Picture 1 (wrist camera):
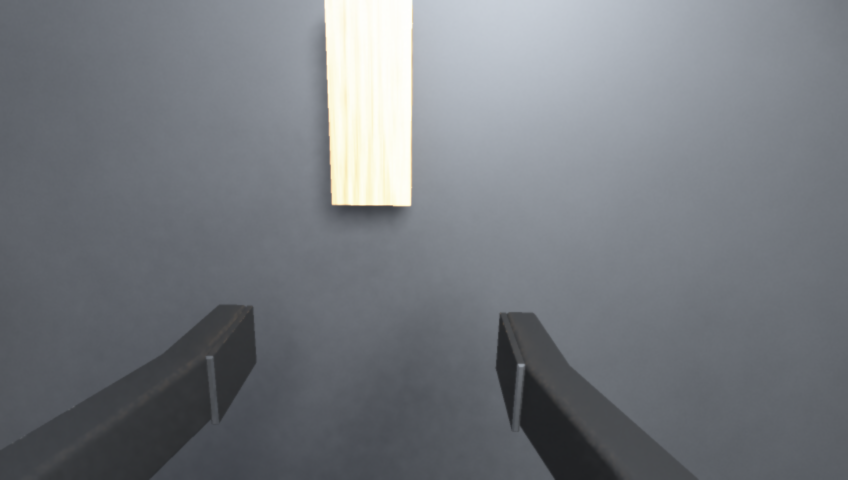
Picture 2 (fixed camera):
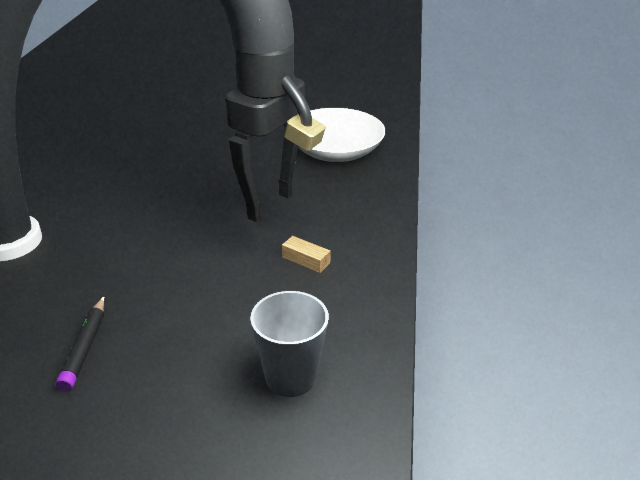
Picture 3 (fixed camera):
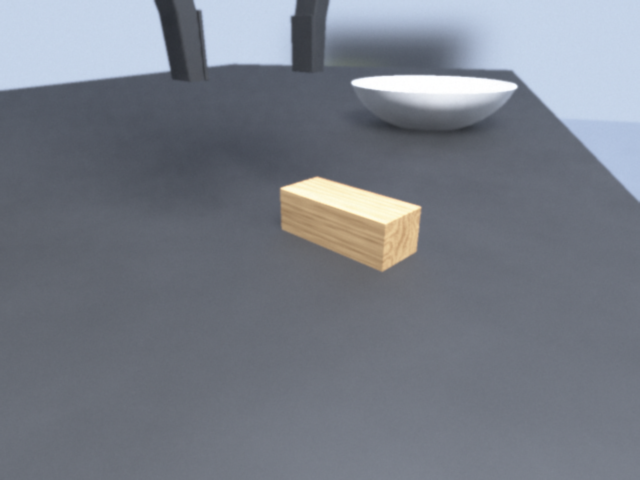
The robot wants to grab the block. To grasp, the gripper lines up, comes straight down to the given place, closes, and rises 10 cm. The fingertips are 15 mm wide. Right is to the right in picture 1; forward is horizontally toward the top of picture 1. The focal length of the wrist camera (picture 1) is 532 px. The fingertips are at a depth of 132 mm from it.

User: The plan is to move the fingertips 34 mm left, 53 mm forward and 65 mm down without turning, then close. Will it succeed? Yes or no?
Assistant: No
